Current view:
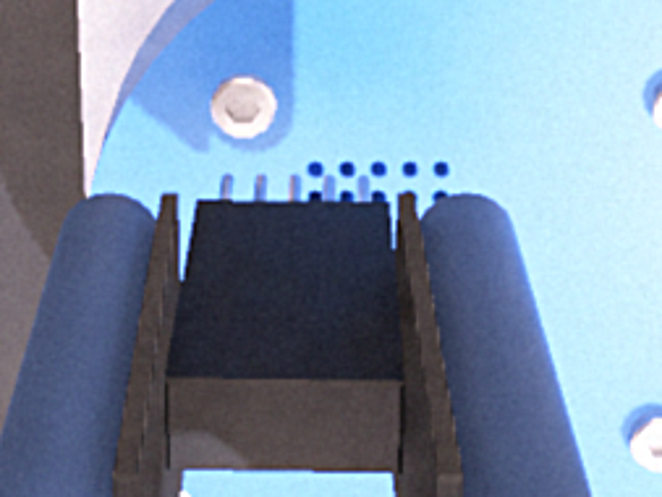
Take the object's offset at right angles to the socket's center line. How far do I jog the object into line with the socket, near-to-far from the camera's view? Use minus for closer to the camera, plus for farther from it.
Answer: +3.9 mm

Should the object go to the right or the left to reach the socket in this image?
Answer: The right

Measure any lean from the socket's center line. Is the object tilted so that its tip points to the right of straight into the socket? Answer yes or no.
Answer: yes

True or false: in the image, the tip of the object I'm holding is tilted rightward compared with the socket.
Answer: True
